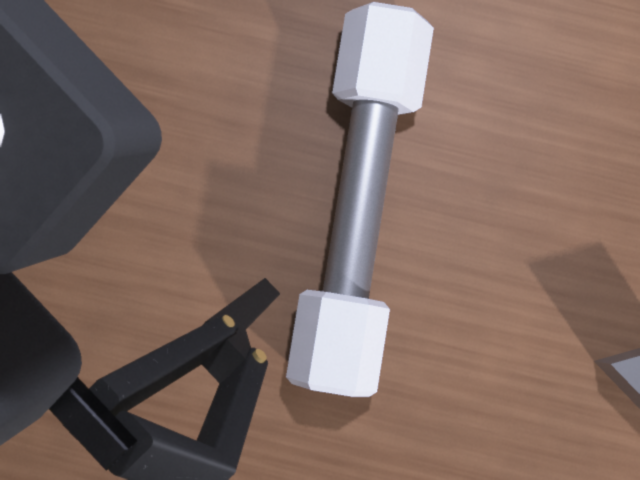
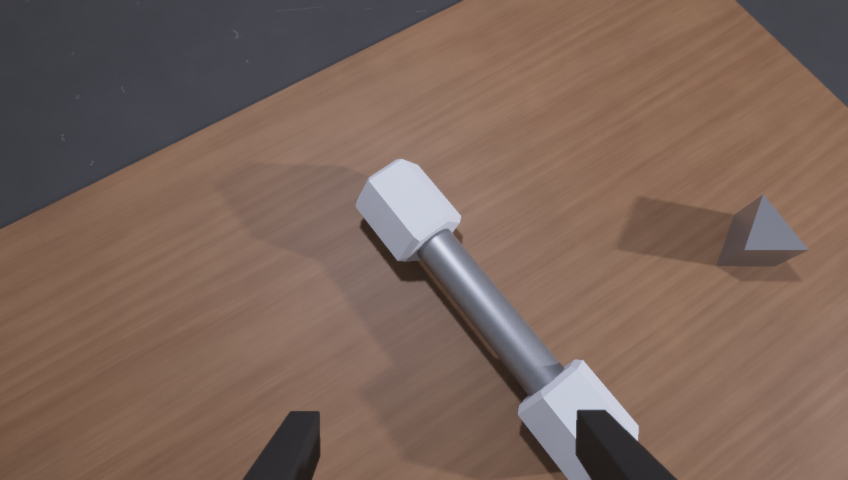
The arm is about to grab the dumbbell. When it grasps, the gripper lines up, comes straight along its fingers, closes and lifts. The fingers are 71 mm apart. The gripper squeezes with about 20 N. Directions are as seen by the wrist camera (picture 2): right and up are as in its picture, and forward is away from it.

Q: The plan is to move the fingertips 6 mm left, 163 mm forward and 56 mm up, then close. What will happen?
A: It slips out of the fingers as they lift.

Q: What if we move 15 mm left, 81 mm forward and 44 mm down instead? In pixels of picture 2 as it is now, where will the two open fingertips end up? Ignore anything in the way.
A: (322, 469) and (488, 468)

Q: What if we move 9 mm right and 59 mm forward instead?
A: (372, 379) and (555, 378)

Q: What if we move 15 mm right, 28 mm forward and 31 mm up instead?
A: (382, 310) and (597, 310)
